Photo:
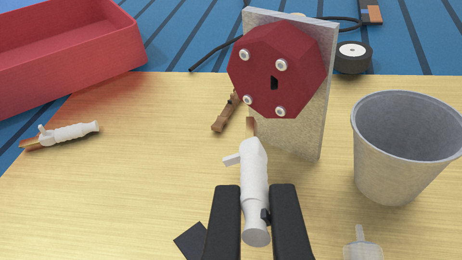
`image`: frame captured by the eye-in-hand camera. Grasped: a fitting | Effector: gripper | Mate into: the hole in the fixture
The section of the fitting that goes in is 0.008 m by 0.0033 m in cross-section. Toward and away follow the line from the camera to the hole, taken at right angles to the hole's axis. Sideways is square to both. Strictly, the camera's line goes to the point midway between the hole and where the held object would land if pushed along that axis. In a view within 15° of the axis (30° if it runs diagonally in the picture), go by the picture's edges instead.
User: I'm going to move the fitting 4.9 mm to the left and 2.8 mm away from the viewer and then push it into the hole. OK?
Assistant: No. Tilt the fitting's back end 25.2° to the left and 23.8° away from the viewer, pivoting on its tip. Turn it 21.8° clockwise, as seen from its back end. Then make that move, and guide it straight in.
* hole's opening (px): (274, 83)
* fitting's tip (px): (252, 121)
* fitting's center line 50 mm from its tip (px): (255, 217)
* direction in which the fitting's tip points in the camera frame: [0.03, -0.63, 0.77]
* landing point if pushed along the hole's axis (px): (284, 87)
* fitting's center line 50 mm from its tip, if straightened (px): (175, 203)
